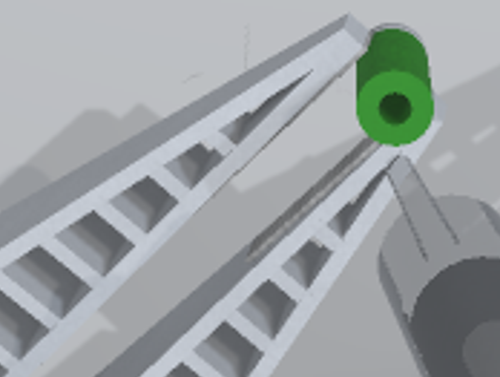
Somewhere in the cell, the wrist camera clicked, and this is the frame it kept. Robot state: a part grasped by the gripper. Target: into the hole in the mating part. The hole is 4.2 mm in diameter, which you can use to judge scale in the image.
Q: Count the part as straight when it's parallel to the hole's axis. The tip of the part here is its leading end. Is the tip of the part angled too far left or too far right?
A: Too far left
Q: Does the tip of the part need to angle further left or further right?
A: Further right
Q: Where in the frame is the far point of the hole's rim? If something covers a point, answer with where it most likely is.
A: [396, 125]
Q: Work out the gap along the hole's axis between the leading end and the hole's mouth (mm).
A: 27.2
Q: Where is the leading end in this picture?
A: [398, 168]
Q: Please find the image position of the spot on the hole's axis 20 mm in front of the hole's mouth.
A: [398, 158]
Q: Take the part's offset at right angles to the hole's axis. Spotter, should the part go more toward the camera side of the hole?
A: No
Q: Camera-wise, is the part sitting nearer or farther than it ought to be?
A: nearer
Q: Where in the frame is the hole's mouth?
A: [395, 108]
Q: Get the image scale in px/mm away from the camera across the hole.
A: 7.7
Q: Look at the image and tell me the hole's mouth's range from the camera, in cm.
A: 22.5 cm
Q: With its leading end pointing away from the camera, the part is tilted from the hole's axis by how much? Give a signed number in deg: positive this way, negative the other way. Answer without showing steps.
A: -5
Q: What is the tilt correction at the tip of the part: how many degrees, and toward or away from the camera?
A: 5° away from the camera
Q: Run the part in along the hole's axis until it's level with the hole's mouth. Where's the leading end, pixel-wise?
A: [394, 99]
